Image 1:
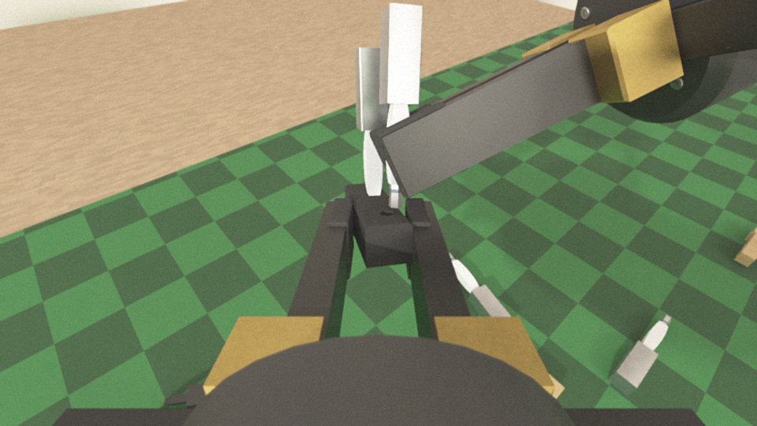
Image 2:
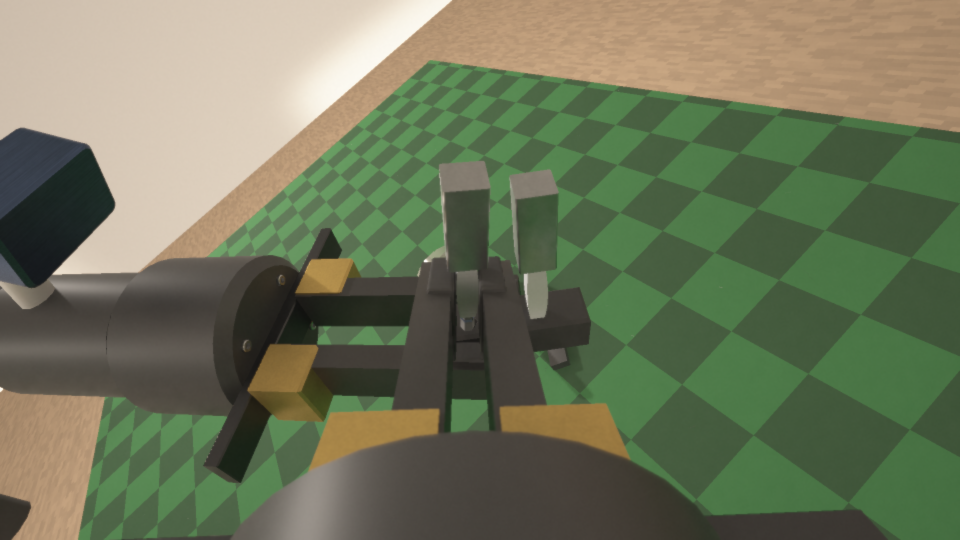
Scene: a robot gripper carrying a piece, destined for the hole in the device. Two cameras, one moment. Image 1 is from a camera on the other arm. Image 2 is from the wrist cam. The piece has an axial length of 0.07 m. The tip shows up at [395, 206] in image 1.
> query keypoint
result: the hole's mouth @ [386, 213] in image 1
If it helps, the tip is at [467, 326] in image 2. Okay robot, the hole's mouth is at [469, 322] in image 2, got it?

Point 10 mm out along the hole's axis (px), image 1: [386, 188]
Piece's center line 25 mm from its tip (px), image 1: [397, 141]
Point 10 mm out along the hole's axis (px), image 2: [466, 306]
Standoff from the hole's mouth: 2.6 mm
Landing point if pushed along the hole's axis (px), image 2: [468, 330]
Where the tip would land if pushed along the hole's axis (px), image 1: [395, 213]
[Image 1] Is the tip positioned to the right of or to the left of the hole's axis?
Right
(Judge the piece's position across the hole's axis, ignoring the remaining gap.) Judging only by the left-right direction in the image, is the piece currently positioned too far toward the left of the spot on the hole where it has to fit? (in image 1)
No
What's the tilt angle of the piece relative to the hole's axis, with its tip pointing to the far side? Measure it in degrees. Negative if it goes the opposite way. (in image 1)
-6.4
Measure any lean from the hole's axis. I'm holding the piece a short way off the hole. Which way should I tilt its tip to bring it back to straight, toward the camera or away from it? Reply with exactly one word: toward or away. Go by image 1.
away
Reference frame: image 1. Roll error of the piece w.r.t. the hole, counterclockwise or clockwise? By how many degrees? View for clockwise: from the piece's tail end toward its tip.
1.7° counterclockwise
